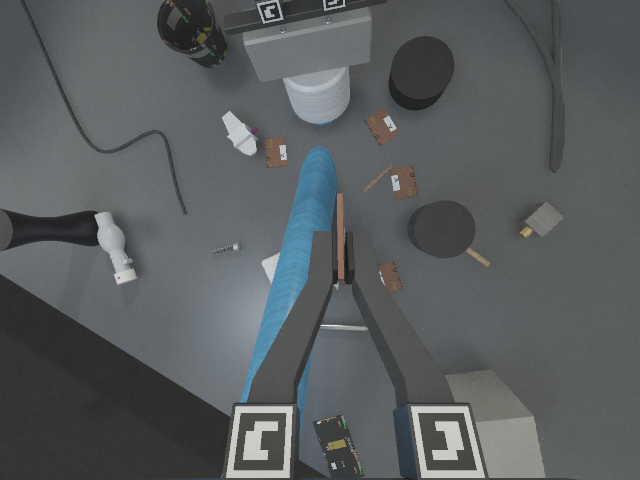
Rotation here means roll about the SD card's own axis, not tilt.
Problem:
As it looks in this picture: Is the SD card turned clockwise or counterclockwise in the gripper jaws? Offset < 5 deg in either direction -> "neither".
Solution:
Counterclockwise
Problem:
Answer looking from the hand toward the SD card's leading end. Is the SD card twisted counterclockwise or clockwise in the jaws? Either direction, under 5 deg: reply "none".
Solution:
Counterclockwise
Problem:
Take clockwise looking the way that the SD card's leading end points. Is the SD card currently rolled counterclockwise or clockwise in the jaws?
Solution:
Counterclockwise
